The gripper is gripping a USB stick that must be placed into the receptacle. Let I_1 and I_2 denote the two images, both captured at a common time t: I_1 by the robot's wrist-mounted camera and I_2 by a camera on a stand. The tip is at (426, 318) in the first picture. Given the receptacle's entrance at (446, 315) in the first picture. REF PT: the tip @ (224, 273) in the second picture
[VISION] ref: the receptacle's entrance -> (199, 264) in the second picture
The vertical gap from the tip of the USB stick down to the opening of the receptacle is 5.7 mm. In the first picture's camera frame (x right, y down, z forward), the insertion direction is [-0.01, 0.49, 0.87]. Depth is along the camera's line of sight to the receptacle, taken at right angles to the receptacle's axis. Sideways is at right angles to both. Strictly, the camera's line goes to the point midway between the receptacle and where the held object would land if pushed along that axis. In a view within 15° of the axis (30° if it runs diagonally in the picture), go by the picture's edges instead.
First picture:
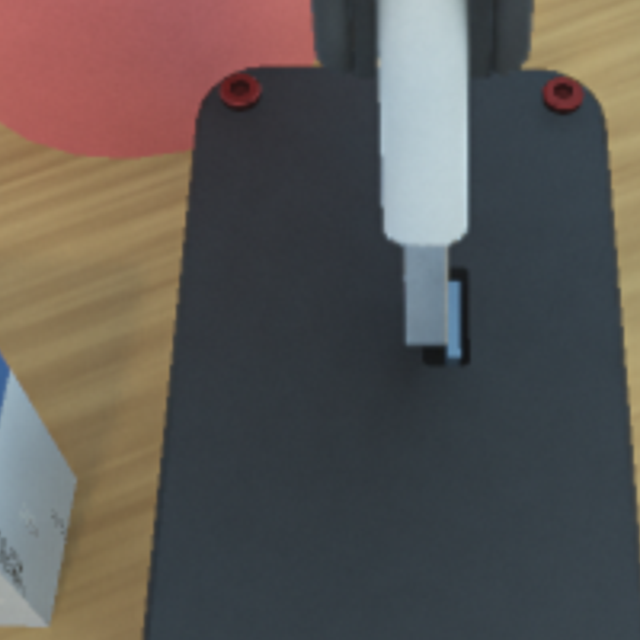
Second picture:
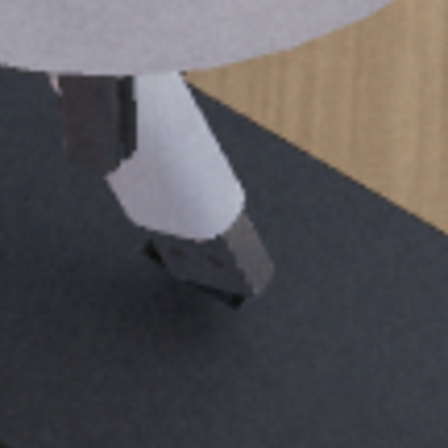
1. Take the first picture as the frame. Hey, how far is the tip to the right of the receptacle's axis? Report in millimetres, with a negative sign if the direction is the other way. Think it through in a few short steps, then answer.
Tip at (426, 318), receptacle at (446, 315)
Gap along the axis ≈ 5.7 mm
Pushed straight in, it lands at (425, 341)
Its miss has a component of 18.8 px to the left
Scale that way ≈ 8.82 px/mm
Offset = 18.8 / 8.82 = 2.1 mm
Answer: -2.1
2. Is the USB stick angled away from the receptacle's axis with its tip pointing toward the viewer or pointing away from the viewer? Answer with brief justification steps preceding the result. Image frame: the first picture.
If it were straight, the USB stick would be seen about 28° from end-on
It's seen about 60° from end-on
Its upper end leans 60 - 28 = 32° away from the viewer, so its tip points toward the viewer
Answer: Toward
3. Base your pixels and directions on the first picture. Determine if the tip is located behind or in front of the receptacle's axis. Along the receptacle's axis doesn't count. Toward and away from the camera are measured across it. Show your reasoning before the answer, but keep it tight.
The first picture: tip at (426, 318), receptacle at (446, 315)
The second picture: tip at (224, 273), receptacle at (199, 264)
Let g be the gap along the axis, d the offset away from the first picture's camera, and s the offset to the right in the first picture
s ≈ -2.1 mm
In the first picture it looks -0.5 mm out along the axis: 0.46 g + 0.89 d + 0.01 s = -0.5
In the second picture it looks 2.9 mm across the axis (right is positive): -0.97 d + 0.22 s = 2.9
Solving: g = 5.7 mm, d = -3.5 mm
Answer: In front
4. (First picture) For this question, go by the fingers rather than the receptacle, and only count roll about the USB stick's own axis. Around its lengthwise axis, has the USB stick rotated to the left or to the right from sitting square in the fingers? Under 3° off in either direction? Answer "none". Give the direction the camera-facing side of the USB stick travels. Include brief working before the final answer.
Across its tip, its midline runs from (406, 318) to (447, 318)
Square in the fingers, that would run from (406, 318) to (447, 318)
So it's rolled about 0°
Answer: none
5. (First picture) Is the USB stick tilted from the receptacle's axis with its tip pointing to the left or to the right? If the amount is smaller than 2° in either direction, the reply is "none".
Right
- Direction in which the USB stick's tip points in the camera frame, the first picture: [0.01, 0.88, 0.47]
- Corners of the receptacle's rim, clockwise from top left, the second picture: (162, 218), (259, 275), (237, 311), (140, 252)
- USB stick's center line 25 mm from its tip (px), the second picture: (144, 130)
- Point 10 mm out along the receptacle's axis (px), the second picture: (213, 225)
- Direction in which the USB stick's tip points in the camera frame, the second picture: [0.42, 0.72, 0.55]
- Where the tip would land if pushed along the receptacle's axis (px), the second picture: (215, 294)
